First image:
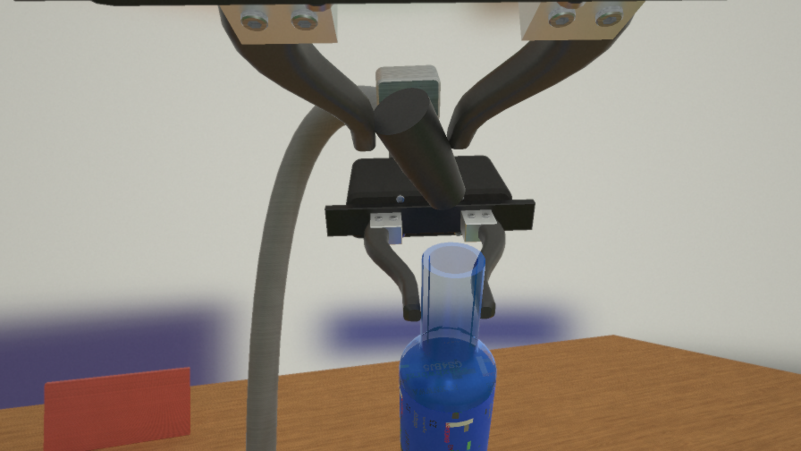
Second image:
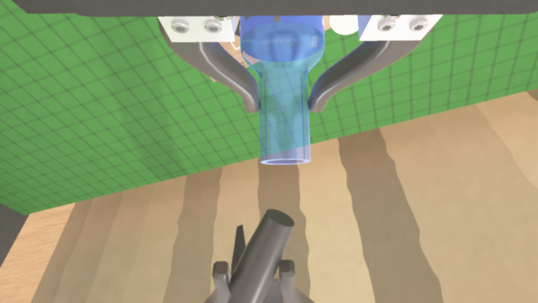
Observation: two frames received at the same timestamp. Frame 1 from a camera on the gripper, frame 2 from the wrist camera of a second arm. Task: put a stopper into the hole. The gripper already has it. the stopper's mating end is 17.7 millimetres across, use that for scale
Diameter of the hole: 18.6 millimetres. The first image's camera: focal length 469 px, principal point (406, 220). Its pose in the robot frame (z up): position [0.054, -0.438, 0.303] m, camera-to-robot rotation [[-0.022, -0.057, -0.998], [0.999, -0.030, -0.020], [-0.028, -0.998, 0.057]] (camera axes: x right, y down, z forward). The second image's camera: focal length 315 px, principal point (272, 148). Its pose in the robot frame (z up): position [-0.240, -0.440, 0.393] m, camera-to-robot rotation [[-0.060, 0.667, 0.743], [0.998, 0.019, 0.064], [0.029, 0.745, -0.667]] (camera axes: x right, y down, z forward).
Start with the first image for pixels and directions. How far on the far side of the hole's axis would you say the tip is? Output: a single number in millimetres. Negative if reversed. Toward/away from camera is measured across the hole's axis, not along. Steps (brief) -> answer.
The first image: tip at (446, 193), hole at (453, 259)
The second image: tip at (280, 217), hole at (285, 161)
Let g be the gap along the axis, d the offset away from the first image's camera, and s the offset to the right in the first image
s ≈ -3.8 mm
In the first image it looks 23.0 mm out along the axis: 0.83 g + 0.56 d + 0.01 s = 23.0
In the second image it looks 25.1 mm out along the axis: 0.99 g - 0.11 d + 0.02 s = 25.1
Solving: g = 25.8 mm, d = 3.0 mm
So: 3.0

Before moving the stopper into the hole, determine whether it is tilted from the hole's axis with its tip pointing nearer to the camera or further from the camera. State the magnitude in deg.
26° further

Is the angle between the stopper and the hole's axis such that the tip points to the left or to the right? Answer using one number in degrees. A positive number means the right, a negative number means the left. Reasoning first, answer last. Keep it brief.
Tip at (446, 193)
30 mm back along its center line: (414, 136)
If it were straight, that would be at (449, 111)
The difference has a component of 32.9 px to the left
At about 3.15 px/mm, that's 32.9 / 3.15 = 10.4 mm
Its rear end leans asin(10.4 / 30) = 20° that way, so its tip points to the right
So: 20
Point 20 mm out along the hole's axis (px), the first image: (455, 212)
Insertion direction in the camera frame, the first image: [0.00, 0.87, 0.50]
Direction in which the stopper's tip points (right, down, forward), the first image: [0.39, 0.55, 0.74]
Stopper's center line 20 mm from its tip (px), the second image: (263, 253)
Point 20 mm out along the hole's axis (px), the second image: (286, 204)
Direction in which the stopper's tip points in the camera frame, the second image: [0.39, -0.89, -0.21]
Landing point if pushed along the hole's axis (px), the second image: (279, 161)
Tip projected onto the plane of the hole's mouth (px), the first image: (443, 253)
